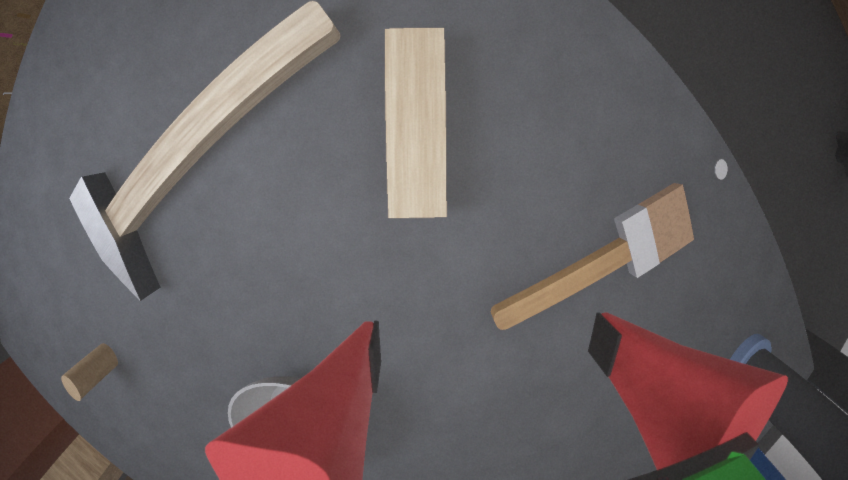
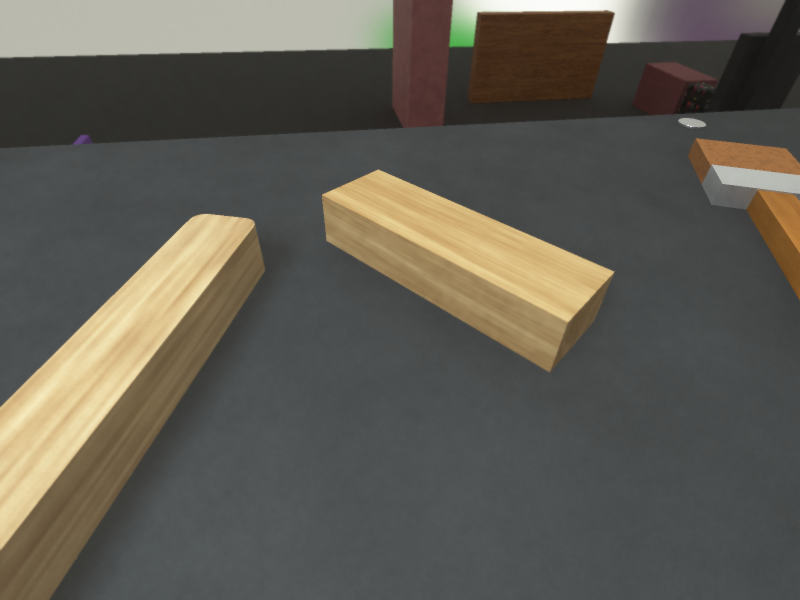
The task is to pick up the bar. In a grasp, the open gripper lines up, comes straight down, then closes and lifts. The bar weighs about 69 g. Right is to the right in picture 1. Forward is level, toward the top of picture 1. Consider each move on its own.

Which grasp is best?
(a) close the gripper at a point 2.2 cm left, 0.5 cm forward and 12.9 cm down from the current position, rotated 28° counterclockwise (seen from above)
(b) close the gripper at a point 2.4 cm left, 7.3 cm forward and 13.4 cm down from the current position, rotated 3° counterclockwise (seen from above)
(b)

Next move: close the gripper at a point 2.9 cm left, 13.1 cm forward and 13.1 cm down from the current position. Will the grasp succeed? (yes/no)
yes

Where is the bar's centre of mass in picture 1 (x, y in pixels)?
[415, 122]

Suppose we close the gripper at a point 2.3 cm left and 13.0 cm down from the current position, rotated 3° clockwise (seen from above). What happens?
The fingers miss it, and close on air.

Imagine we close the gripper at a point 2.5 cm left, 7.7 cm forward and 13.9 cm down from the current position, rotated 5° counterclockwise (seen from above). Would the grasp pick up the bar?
Yes.

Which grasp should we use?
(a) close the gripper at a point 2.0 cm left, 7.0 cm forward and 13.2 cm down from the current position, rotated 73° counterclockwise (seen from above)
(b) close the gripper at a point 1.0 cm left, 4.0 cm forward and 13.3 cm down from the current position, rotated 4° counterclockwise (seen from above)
(b)

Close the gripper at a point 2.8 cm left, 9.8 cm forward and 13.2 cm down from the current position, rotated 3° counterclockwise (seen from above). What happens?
It's held firmly, and lifts cleanly.

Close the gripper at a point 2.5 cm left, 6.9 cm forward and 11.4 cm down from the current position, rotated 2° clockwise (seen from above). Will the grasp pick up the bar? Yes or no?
No

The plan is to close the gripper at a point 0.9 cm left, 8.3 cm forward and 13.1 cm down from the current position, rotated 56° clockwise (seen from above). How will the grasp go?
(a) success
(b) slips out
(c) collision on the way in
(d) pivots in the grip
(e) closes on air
c
